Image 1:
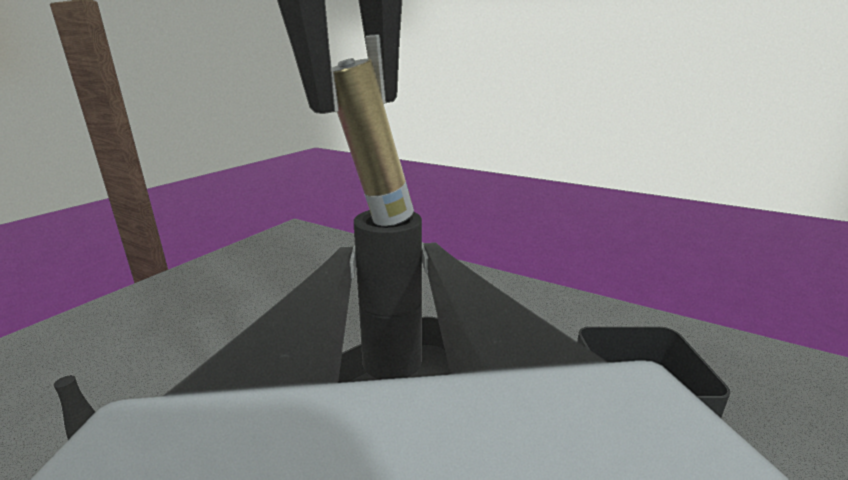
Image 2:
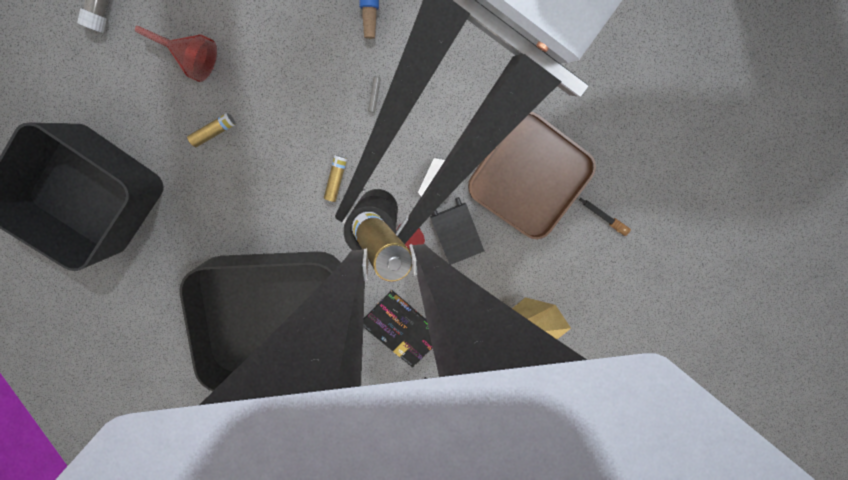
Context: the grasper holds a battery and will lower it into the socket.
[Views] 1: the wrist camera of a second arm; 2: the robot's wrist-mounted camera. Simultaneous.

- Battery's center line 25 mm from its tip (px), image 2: [379, 242]
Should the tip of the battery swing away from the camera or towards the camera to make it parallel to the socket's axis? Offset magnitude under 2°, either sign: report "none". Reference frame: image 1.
Towards
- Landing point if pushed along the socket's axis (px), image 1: [393, 220]
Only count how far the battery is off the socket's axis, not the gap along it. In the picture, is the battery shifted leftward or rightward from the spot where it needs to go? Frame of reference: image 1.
It's shifted rightward.
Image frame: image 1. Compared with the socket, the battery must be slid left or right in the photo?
Left
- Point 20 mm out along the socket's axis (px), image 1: [386, 161]
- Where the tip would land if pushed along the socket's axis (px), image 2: [368, 226]
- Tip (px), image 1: [393, 215]
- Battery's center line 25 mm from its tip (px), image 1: [372, 147]
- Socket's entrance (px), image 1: [387, 218]
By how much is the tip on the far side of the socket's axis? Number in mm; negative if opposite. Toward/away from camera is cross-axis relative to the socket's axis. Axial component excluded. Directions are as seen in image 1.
-2.2
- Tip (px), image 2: [367, 226]
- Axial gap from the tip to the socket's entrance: 1.8 mm
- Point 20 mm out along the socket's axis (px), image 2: [365, 243]
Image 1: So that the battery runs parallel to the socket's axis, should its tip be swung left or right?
Left
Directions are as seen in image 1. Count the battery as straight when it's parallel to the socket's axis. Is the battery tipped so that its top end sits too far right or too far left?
left
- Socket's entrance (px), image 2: [369, 232]
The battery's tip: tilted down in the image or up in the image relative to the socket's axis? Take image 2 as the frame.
Up
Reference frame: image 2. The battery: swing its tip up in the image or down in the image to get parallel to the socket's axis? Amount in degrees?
3° down
